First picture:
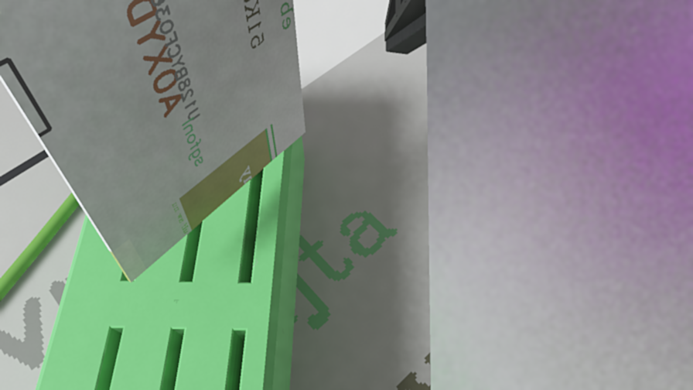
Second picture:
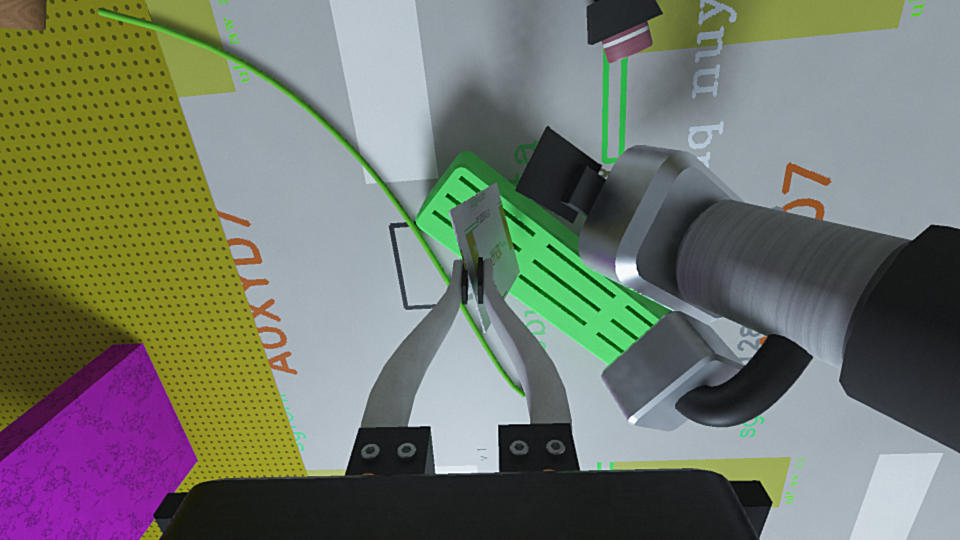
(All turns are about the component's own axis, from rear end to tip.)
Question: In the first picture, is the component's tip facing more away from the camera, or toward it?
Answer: away
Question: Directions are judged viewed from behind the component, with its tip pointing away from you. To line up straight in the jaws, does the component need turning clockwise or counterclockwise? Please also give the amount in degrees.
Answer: clockwise, 14°
